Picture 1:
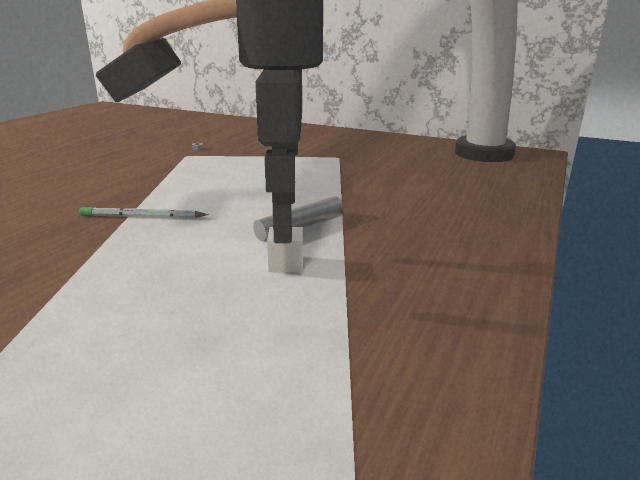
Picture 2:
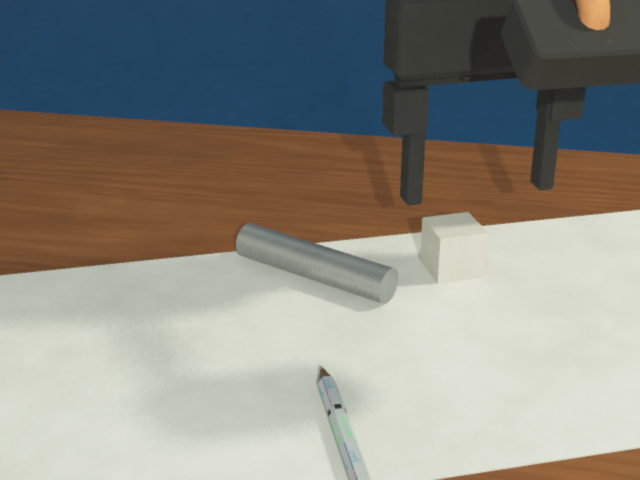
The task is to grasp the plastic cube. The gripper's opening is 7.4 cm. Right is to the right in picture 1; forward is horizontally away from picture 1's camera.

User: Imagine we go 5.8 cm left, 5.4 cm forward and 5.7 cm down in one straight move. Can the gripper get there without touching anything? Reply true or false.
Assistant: false
